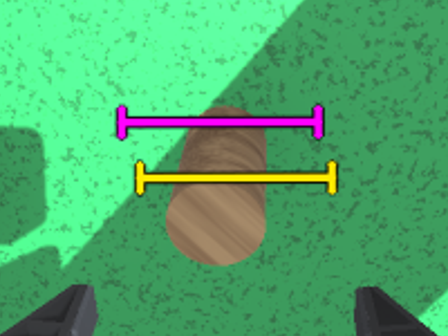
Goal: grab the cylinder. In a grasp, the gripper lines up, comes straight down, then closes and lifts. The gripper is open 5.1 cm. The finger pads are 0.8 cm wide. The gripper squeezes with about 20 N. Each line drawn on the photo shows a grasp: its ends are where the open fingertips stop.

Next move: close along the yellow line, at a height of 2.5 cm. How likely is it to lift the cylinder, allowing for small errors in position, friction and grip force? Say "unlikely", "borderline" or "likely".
likely
